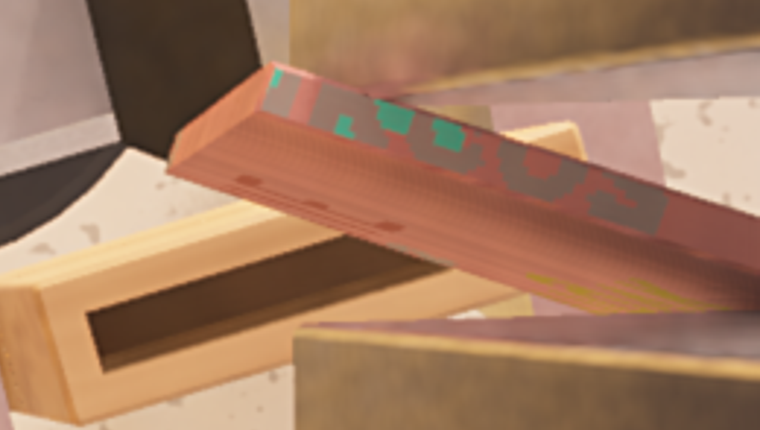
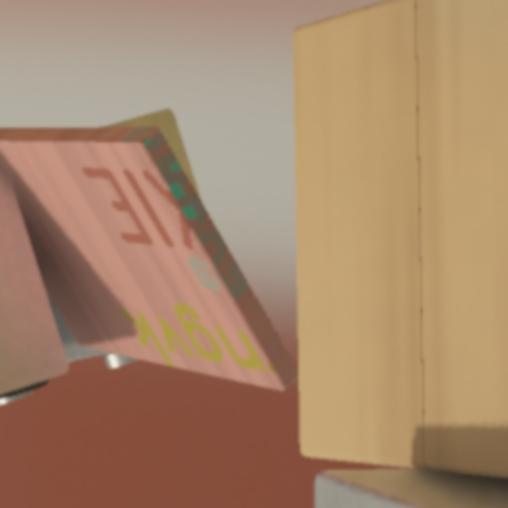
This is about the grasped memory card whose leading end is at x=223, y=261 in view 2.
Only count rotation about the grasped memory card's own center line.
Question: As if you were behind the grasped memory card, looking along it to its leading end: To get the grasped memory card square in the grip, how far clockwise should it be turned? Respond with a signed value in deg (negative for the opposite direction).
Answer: -20
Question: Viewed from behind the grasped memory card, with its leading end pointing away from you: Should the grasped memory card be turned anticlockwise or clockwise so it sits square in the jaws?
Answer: Anticlockwise
